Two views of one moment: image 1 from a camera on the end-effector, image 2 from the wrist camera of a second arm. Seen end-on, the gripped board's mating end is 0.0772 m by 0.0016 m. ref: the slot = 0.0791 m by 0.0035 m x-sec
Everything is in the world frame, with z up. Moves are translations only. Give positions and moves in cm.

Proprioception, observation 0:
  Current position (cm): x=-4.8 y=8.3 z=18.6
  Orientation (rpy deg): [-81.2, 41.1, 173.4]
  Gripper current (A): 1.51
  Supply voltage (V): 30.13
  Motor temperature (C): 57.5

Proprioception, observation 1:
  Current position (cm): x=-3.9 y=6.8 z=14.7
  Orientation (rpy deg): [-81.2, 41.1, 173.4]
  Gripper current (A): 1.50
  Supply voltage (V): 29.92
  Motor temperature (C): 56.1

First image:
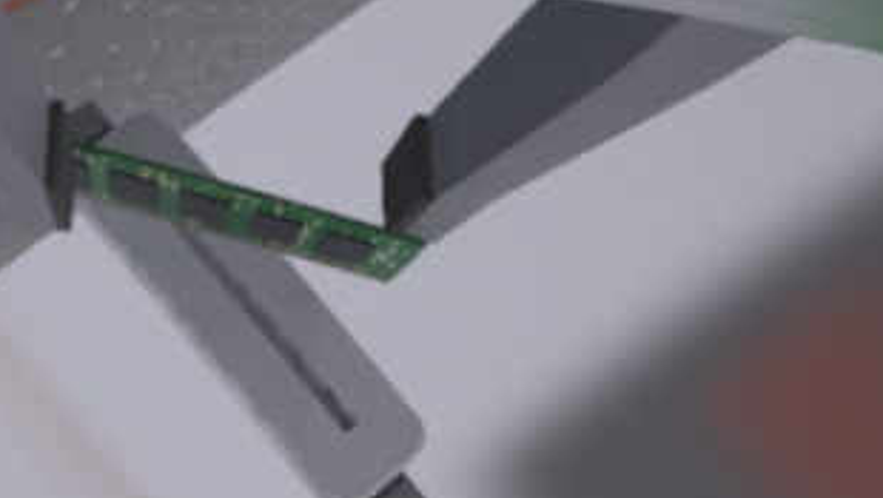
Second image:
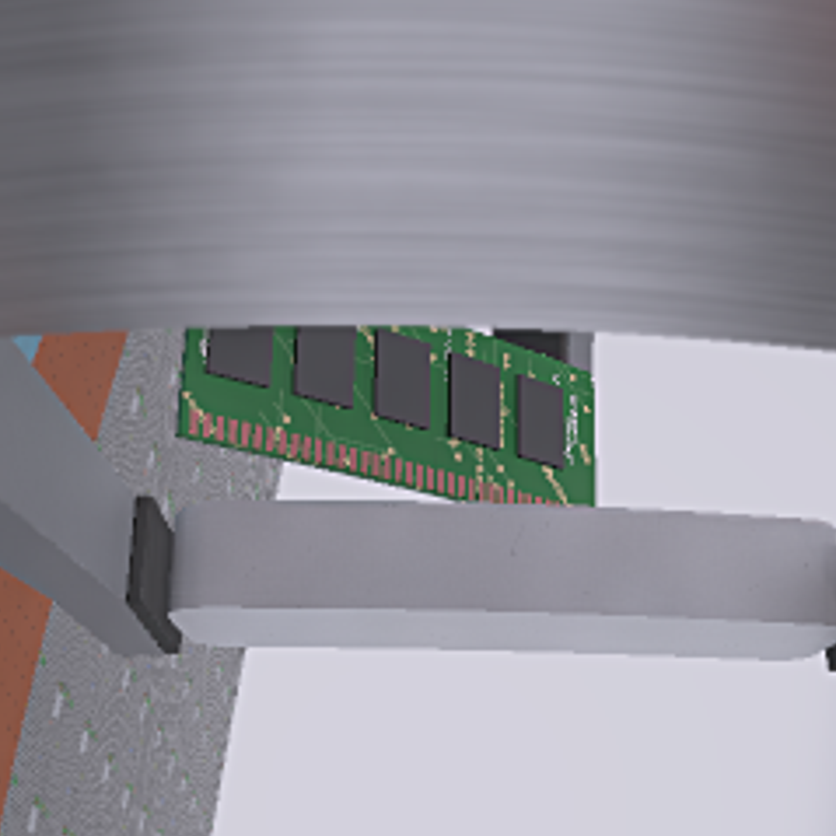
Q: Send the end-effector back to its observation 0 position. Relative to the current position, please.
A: x=-0.9 y=1.5 z=3.9
